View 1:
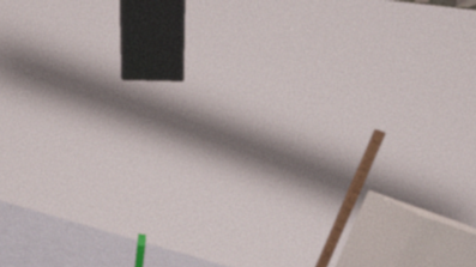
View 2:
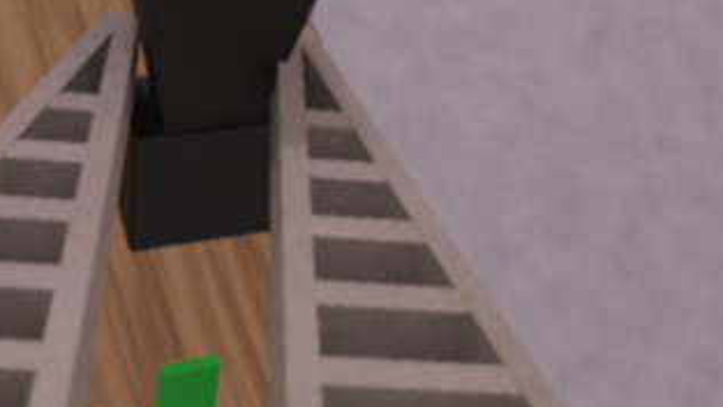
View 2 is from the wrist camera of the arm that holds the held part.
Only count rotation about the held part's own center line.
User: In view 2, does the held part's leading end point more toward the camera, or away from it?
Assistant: away
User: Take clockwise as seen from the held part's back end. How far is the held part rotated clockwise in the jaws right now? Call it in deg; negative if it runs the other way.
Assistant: -16
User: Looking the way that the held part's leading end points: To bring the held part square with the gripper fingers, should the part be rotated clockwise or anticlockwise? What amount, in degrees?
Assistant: 16° clockwise
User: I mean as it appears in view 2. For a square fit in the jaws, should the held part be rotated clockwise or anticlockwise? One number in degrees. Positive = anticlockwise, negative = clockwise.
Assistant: -16
